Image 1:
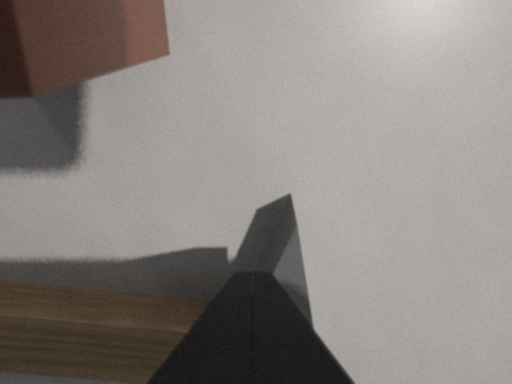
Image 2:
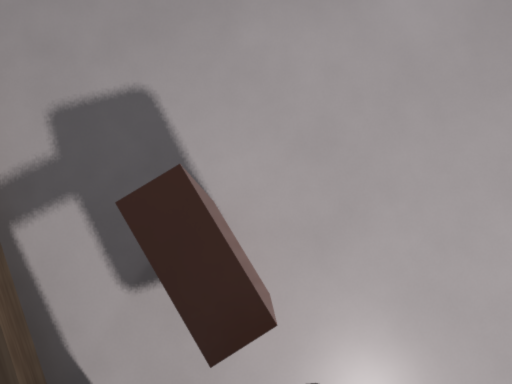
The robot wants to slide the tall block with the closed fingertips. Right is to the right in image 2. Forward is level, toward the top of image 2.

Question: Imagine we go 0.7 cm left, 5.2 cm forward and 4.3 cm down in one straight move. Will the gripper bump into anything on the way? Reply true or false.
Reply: true
